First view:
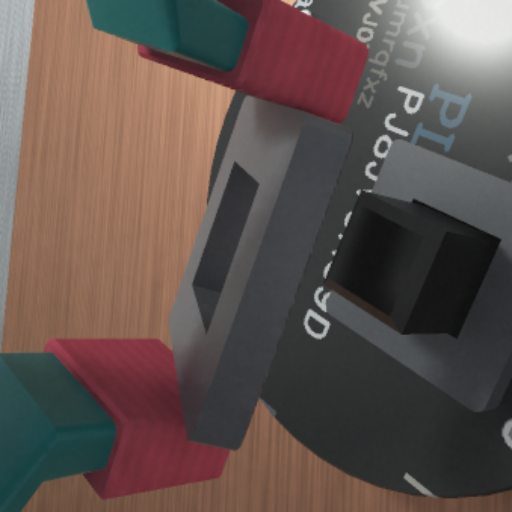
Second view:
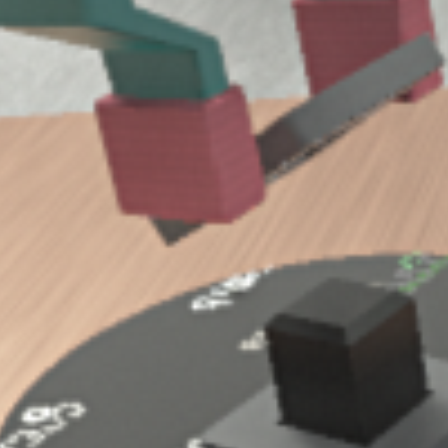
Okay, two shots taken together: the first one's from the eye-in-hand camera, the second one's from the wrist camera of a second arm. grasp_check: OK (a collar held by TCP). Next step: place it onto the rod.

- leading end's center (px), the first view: (262, 252)
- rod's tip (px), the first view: (373, 258)
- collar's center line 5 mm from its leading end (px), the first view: (226, 241)
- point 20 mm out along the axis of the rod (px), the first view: (291, 248)
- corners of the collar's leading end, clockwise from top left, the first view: (279, 107), (358, 130), (238, 458), (201, 329)
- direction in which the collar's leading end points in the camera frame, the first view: [0.92, 0.29, 0.26]
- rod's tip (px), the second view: (337, 301)
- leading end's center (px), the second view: (308, 155)
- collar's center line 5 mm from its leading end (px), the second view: (290, 128)
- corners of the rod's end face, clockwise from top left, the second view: (278, 312), (330, 276), (395, 289), (344, 327)
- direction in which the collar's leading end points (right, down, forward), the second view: [0.55, 0.83, -0.02]
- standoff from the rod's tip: 25.4 mm
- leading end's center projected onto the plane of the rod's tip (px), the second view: (333, 303)
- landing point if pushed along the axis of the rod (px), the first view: (371, 264)

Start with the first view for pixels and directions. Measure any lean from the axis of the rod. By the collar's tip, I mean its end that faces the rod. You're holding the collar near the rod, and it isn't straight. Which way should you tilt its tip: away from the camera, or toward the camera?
away

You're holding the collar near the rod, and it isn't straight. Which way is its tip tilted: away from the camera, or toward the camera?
toward

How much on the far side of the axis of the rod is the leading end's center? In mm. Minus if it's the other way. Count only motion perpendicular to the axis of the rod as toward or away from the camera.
0.3

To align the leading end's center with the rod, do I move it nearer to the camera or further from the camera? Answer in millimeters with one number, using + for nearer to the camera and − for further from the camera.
0.3

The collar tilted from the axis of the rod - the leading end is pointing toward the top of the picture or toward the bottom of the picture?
down

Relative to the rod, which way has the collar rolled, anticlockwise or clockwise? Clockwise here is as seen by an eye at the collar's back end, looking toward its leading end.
anticlockwise

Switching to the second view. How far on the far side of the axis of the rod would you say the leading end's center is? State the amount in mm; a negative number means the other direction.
-0.8
